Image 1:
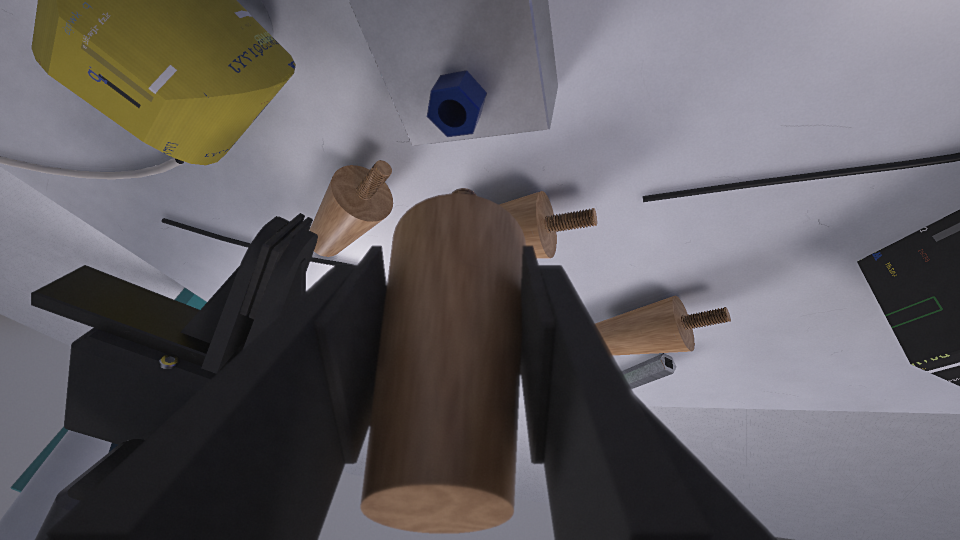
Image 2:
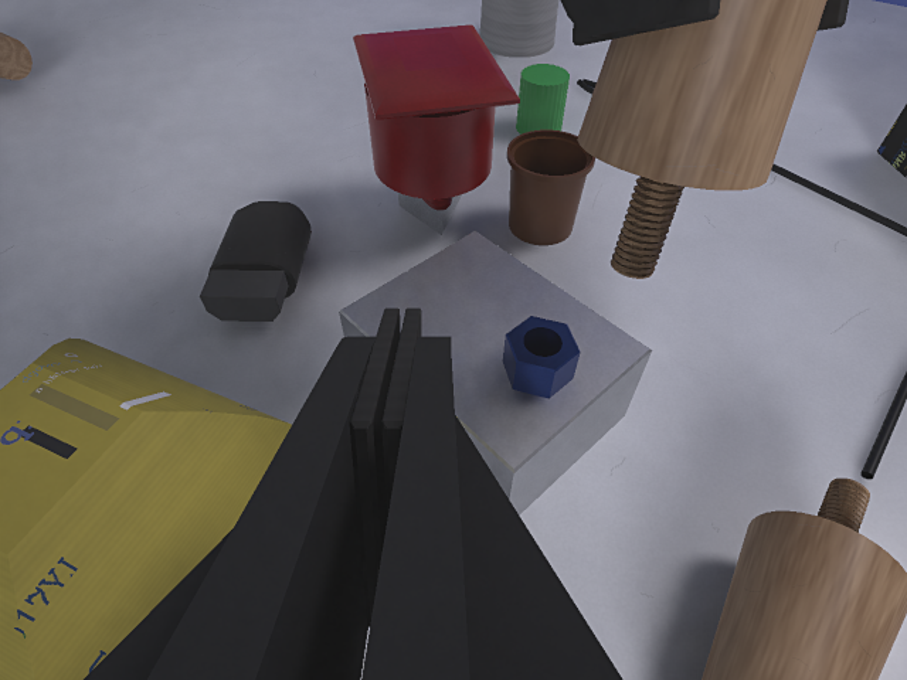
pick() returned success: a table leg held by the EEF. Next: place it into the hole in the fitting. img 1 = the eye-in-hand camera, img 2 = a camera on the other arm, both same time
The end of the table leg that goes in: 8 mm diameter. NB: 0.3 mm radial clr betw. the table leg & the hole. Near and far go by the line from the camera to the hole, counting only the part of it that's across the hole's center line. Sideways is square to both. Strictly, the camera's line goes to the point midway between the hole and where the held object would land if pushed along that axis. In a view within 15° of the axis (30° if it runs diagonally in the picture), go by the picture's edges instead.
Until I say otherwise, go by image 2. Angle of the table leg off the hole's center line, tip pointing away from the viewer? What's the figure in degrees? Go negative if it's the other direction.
-14
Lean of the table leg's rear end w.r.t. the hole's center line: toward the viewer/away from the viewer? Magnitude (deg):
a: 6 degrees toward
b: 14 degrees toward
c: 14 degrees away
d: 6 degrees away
c
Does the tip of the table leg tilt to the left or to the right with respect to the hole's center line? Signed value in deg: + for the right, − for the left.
-2
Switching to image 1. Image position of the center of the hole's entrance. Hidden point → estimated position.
(452, 113)
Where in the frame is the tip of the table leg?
(463, 200)
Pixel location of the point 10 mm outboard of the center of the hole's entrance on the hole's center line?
(442, 132)
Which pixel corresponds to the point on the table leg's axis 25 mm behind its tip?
(458, 262)
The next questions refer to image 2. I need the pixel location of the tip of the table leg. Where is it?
(631, 268)
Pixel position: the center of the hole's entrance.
(542, 341)
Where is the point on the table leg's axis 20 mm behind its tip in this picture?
(667, 160)
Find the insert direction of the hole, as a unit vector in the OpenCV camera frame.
[0.00, 0.65, 0.76]
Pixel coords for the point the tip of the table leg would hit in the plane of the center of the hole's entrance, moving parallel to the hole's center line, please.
(603, 356)
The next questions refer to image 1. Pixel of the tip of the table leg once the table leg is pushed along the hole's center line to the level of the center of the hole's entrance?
(483, 146)
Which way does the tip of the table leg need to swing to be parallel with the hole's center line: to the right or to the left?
Right
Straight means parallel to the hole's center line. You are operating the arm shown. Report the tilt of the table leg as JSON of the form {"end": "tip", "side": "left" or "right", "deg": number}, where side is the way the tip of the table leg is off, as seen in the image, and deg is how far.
{"end": "tip", "side": "left", "deg": 7}
